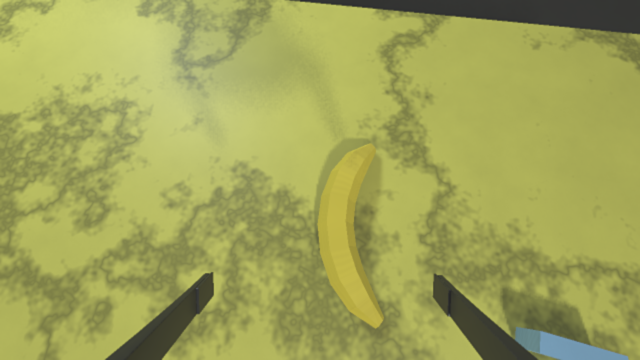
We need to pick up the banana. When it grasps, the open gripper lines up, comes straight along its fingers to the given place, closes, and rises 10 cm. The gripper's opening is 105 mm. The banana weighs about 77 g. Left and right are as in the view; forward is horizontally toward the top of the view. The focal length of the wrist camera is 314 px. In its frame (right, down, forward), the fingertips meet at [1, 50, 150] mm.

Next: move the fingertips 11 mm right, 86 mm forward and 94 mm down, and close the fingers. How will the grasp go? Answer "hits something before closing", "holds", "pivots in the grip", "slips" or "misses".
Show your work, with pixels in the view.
Open fingertips: [274, 180] and [397, 181]
Their height above the table: 30 mm
Way in: clear.
Between the pads: nothing. They close 1 mm short of it.
Answer: misses
